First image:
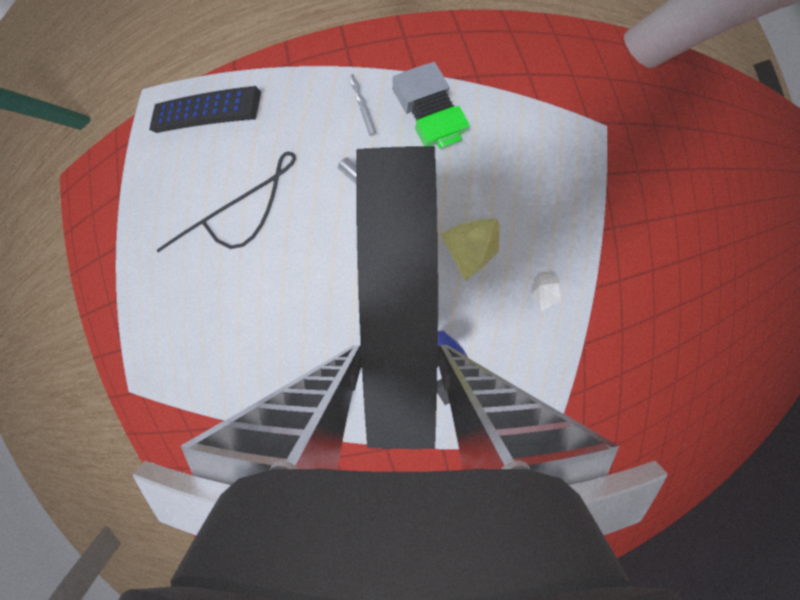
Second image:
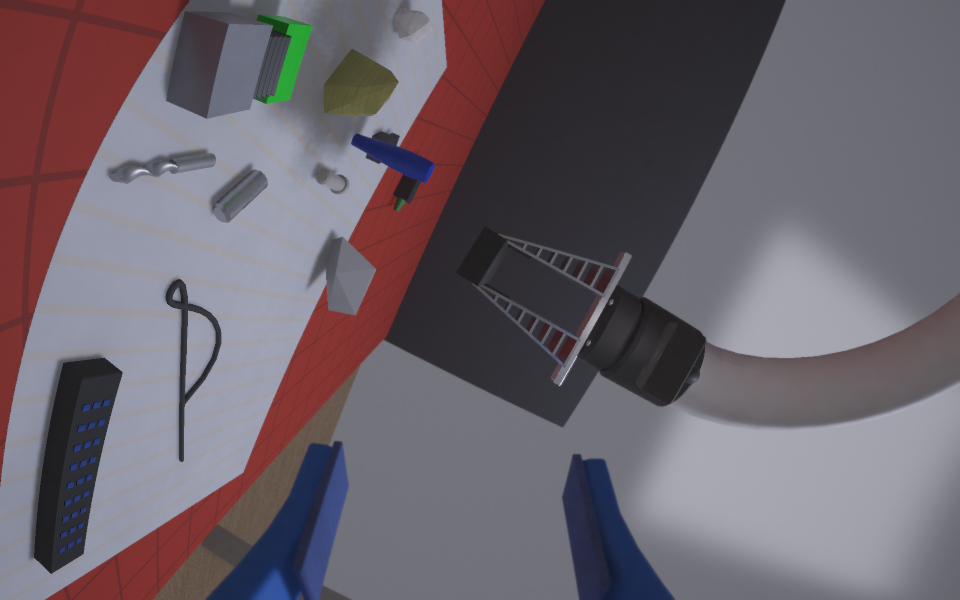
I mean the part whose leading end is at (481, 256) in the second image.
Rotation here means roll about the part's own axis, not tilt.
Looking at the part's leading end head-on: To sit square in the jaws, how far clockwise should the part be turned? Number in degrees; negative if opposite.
-3
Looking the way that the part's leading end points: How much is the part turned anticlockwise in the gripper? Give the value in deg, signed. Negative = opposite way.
3
